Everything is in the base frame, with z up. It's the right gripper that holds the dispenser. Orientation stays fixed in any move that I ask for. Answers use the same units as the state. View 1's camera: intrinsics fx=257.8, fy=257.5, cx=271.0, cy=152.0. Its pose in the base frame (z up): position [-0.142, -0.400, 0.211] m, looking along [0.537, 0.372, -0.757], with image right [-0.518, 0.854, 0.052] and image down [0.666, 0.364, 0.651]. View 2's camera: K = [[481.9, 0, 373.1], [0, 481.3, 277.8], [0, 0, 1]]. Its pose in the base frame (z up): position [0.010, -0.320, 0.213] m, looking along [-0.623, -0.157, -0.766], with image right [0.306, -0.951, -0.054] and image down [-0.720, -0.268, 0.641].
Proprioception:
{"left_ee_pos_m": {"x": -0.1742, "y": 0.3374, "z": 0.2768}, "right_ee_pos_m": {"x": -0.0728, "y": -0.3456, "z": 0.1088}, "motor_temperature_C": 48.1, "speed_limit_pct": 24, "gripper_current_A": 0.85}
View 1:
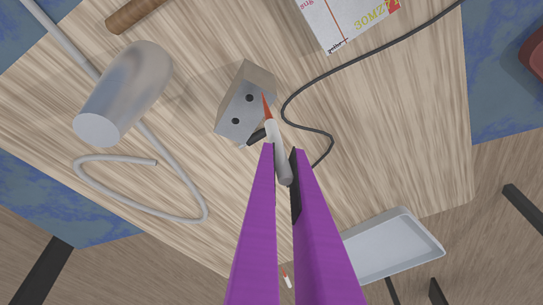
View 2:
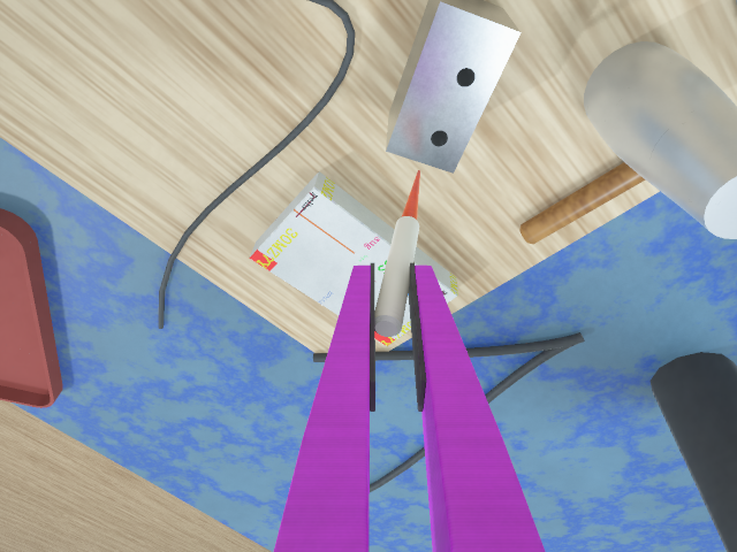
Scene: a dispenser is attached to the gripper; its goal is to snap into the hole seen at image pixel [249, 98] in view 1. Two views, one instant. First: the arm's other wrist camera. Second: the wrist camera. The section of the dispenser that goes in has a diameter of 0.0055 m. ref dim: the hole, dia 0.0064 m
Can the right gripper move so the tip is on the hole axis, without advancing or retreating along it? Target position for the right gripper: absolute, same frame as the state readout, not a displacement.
{"x": -0.0611, "y": -0.3493, "z": 0.1088}
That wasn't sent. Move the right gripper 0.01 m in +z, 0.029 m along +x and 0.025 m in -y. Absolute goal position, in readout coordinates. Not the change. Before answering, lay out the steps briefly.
Now at {"x": -0.0728, "y": -0.3456, "z": 0.1088}
Move by {"x": 0.0290, "y": -0.0250, "z": 0.0100}
x: -0.0728 + 0.0290 = -0.0438
y: -0.3456 - 0.0250 = -0.3706
z: 0.1088 + 0.0100 = 0.1188
So: {"x": -0.0438, "y": -0.3706, "z": 0.1188}
